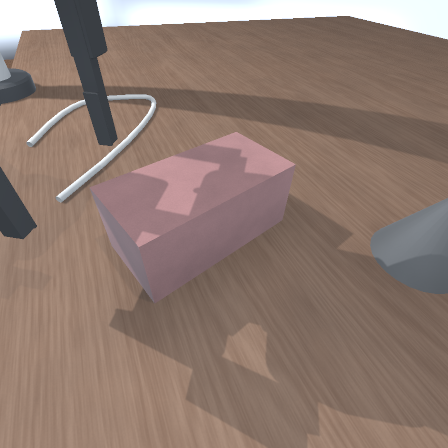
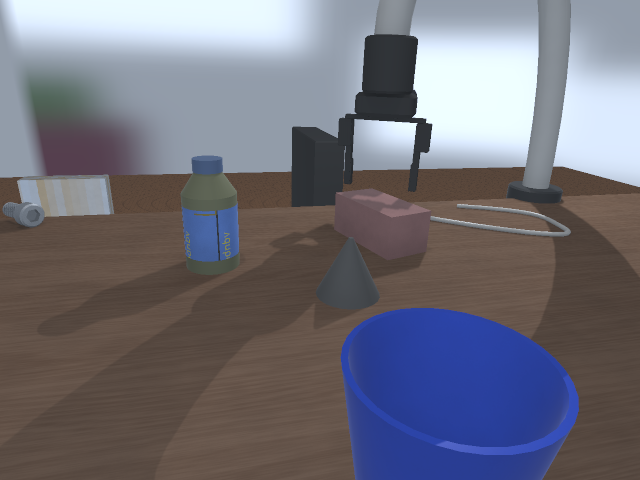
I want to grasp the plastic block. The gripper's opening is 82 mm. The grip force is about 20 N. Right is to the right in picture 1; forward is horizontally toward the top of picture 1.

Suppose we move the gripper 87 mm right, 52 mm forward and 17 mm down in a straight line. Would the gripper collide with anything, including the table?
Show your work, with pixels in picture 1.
Path of the gripper's tip: [73, 178] to [217, 161]
Height above the table: 51 mm to 34 mm
After 34 mm, a finger hits the plastic block at [105, 204].
Answer: Yes
